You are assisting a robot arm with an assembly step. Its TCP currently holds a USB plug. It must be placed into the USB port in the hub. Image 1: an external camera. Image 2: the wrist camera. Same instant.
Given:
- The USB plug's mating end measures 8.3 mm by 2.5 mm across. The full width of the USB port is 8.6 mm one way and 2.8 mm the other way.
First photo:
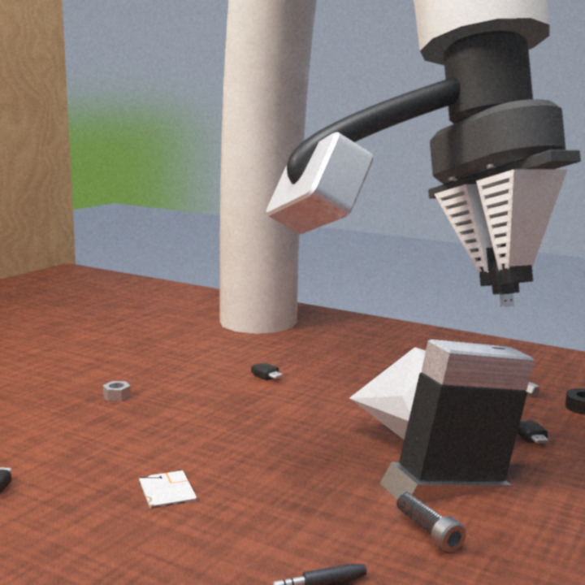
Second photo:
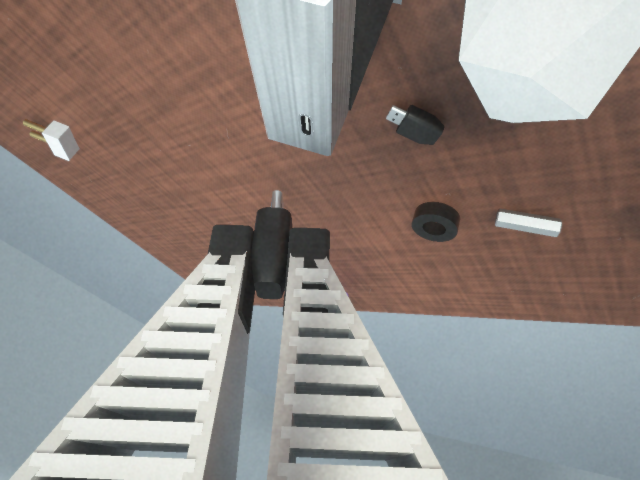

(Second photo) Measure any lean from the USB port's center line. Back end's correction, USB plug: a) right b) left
b
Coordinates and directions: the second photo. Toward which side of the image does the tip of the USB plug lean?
Left
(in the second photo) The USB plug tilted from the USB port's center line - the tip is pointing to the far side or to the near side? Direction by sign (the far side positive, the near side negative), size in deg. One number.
14.2
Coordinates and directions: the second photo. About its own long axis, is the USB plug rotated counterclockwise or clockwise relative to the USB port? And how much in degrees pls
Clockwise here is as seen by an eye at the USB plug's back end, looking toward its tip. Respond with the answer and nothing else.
0.0°
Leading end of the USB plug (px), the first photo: (507, 306)
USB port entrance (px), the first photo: (498, 348)
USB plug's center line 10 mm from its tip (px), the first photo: (505, 288)
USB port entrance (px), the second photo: (306, 125)
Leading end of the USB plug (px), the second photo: (278, 199)
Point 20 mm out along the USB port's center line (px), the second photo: (279, 187)
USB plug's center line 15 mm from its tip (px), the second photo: (272, 251)
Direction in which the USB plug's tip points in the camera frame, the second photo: [0.04, -0.86, 0.51]
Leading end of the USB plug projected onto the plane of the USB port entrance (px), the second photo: (309, 126)
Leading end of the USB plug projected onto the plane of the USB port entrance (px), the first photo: (497, 347)
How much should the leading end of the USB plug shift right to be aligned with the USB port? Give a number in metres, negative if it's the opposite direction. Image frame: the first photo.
0.001
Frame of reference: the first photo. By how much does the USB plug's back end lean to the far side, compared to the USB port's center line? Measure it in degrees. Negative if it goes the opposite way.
7.3
